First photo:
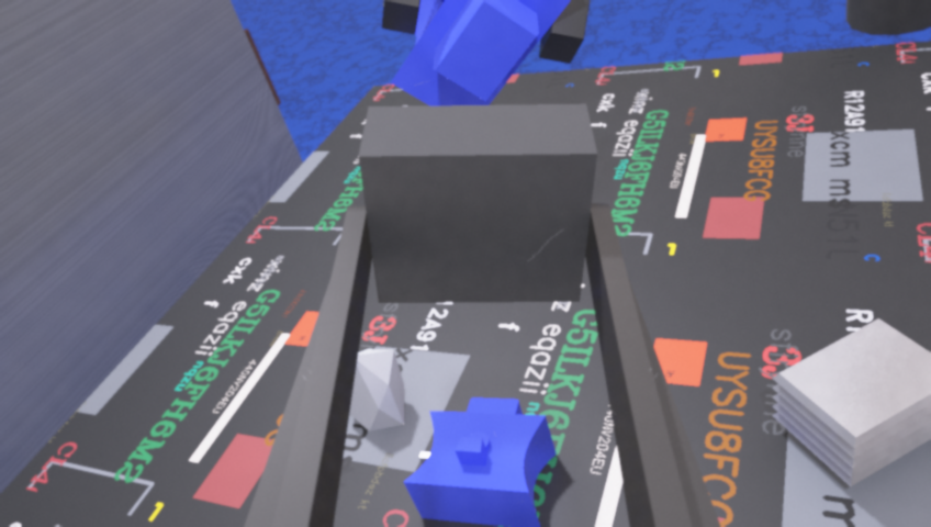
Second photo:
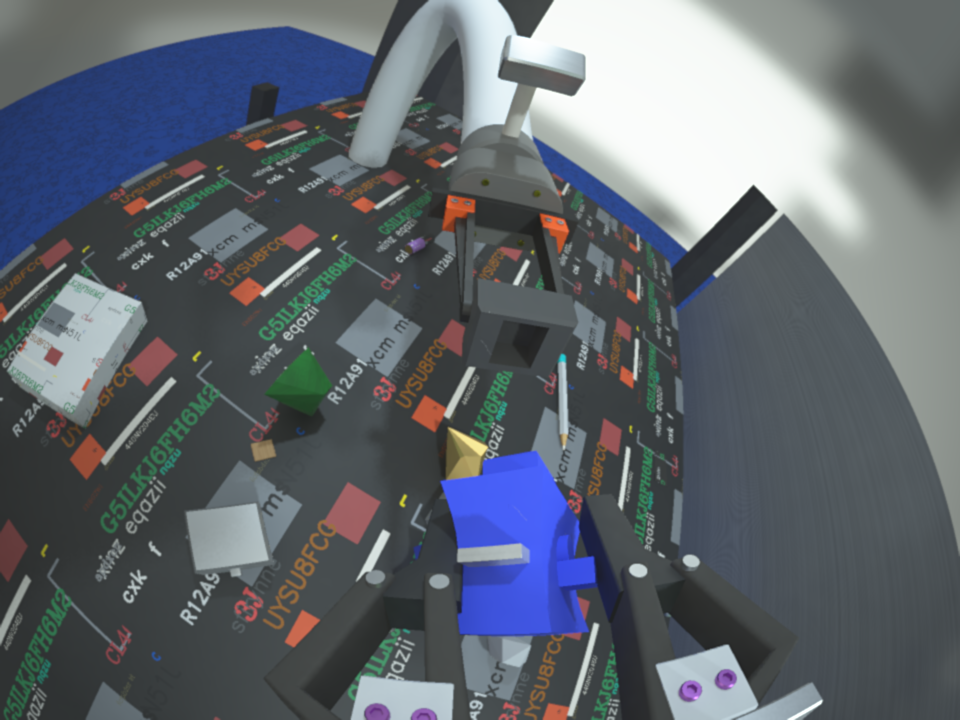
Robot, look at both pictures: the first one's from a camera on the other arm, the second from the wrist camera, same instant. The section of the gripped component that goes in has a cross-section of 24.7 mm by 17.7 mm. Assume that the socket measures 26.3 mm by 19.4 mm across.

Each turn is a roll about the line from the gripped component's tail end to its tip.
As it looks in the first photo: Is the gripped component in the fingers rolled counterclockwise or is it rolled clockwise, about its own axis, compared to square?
clockwise

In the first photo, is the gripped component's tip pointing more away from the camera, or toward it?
toward

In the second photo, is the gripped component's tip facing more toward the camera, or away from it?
away

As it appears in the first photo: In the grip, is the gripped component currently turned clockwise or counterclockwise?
clockwise

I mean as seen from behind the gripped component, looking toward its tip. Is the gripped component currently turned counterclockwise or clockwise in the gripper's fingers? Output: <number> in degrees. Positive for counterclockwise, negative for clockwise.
23
